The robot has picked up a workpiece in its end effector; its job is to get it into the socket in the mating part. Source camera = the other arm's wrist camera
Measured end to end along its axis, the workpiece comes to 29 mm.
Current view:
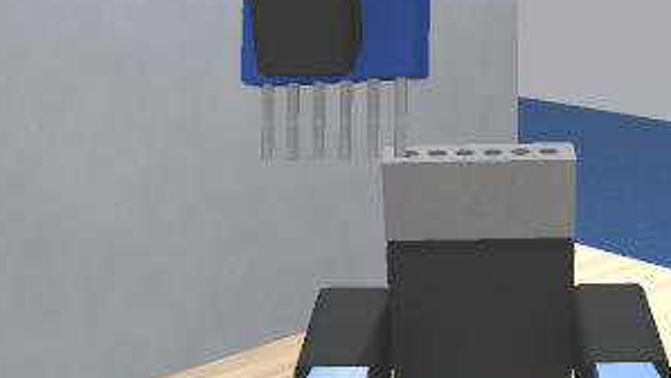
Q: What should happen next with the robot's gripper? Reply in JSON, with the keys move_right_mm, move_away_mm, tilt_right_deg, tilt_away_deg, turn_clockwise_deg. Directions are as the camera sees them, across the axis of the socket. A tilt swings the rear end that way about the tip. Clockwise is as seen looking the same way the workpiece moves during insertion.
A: {"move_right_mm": 12.9, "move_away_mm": 6.4, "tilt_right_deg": -3, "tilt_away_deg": -22, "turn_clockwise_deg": -20}
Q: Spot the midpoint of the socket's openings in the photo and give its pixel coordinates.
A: (478, 152)
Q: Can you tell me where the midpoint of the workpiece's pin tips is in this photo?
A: (331, 158)
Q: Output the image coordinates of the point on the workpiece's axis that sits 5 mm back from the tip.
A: (332, 99)
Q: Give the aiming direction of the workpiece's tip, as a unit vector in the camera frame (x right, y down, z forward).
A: [-0.01, 1.00, 0.03]
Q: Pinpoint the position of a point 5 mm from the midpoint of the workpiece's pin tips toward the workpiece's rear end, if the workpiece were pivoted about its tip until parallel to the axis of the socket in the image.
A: (328, 101)
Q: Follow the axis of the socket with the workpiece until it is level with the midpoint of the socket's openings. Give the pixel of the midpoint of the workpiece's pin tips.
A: (333, 181)
